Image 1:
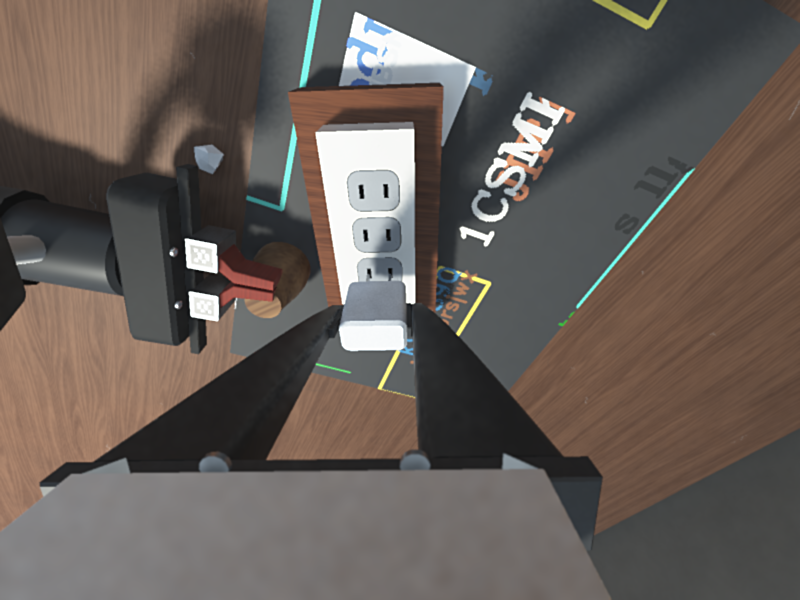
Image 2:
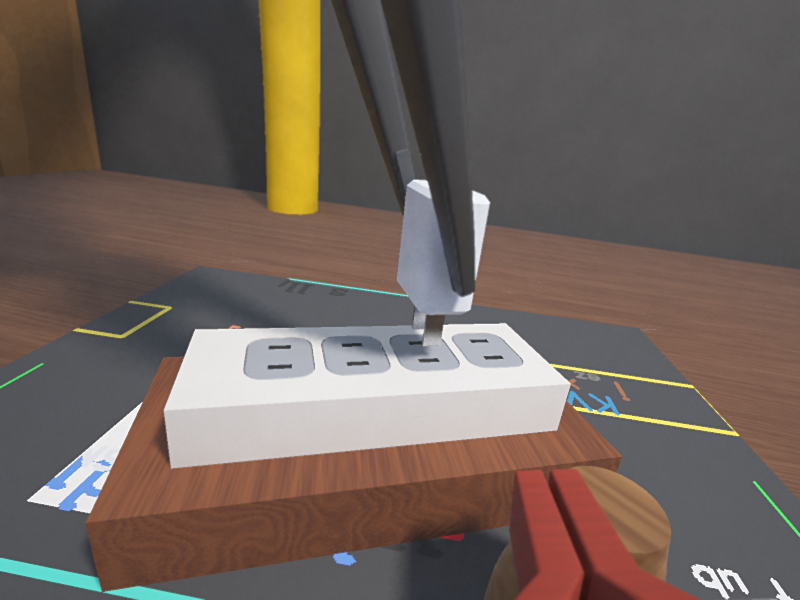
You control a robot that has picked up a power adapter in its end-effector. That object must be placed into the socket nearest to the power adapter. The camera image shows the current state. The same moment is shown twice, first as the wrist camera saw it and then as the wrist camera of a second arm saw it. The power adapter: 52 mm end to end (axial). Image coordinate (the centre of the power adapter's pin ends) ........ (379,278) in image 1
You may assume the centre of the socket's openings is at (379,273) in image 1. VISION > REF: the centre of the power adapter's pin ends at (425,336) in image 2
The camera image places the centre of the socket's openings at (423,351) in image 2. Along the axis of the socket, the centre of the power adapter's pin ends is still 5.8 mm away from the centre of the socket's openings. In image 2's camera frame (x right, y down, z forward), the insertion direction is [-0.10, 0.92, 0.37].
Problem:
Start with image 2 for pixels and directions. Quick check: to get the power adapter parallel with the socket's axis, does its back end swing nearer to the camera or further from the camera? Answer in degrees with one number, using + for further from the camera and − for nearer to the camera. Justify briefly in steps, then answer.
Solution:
If it were straight, the power adapter would be seen about 64° from end-on
It's seen about 64° from end-on
Its back end leans 64 - 64 = 0°
Final answer: 0
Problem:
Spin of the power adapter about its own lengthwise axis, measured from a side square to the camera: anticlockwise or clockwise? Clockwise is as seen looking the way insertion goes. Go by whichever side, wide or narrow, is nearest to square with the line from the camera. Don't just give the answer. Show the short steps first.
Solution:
Across its tip, its midline runs from (416,337) to (433,336)
Square to the camera, that would run from (416,335) to (434,338)
So it's rolled about 21° anticlockwise
Final answer: anticlockwise
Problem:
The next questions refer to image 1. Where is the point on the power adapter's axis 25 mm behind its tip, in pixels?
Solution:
(376,304)
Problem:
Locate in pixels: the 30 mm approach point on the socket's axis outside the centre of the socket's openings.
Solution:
(376,303)
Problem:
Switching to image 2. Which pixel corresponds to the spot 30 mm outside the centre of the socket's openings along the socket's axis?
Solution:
(434,272)
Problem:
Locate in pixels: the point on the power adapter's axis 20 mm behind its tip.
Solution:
(432,284)
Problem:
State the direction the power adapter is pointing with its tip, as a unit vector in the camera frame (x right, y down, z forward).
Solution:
[-0.10, 0.92, 0.37]
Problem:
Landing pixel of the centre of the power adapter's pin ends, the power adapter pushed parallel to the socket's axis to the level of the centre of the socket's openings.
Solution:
(423,351)
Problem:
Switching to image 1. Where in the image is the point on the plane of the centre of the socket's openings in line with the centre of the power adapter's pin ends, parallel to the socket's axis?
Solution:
(379,273)
